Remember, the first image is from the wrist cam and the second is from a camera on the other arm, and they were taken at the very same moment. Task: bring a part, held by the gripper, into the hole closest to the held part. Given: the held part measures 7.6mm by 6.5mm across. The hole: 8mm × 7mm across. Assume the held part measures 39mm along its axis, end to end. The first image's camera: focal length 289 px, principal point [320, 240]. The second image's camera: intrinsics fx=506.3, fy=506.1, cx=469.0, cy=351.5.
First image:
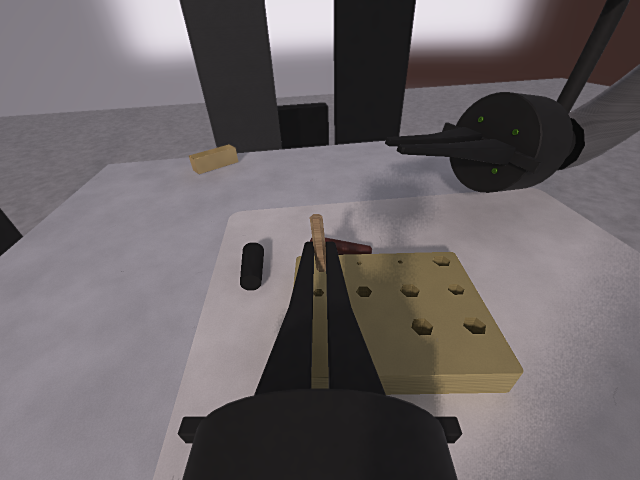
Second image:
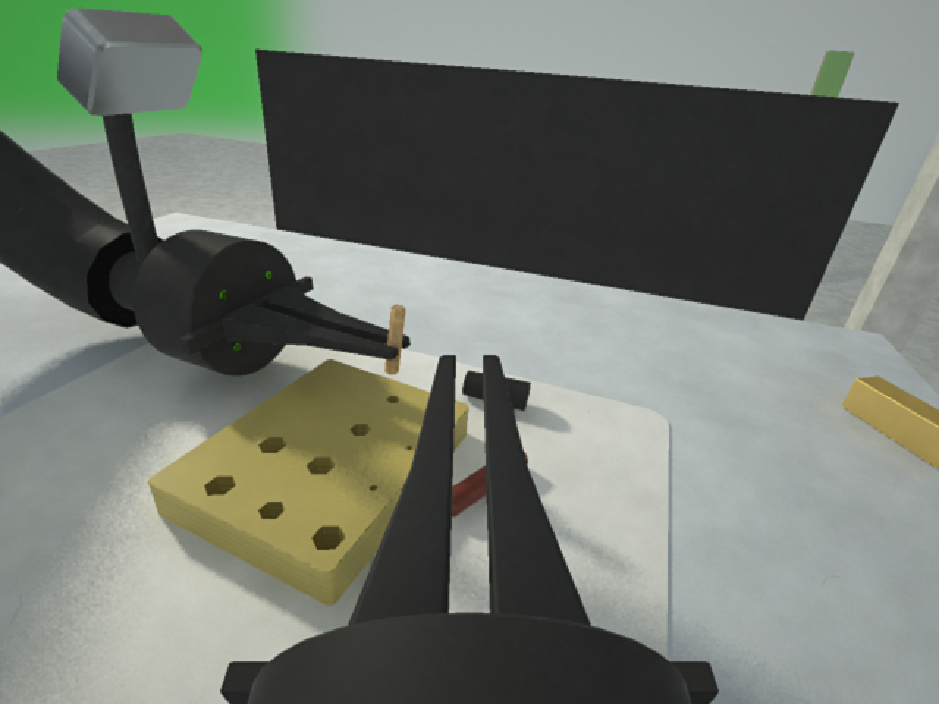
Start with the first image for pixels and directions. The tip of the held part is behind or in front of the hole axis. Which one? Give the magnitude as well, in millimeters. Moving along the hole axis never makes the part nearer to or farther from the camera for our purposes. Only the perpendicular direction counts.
Behind, 1.0 mm
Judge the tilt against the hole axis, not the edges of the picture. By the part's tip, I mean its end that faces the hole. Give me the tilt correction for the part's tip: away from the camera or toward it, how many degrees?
Away from the camera, 5°
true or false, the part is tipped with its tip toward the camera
true
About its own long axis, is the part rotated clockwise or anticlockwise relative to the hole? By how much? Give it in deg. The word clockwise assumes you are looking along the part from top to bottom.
Unclear from this view: probably between 13 degrees clockwise and 15 degrees anticlockwise. A closer look or another angle would help.
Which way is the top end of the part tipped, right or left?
It's tipped left.
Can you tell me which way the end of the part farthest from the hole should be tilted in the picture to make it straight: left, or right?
Right
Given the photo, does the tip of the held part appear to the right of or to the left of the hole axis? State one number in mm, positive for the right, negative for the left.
3.4
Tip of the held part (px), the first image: [322, 269]
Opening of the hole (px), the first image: [318, 292]
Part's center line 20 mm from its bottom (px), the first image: [319, 243]
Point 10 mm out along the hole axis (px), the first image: [317, 282]
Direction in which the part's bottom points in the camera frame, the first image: [0.10, 0.84, 0.53]
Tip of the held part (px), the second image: [391, 371]
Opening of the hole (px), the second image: [393, 399]
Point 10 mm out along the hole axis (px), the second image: [393, 385]
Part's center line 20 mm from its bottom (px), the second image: [395, 339]
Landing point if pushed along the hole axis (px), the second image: [391, 403]
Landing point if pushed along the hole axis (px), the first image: [323, 291]
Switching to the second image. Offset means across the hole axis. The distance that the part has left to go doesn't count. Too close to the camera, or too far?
Too close.
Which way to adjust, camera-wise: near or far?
Far.
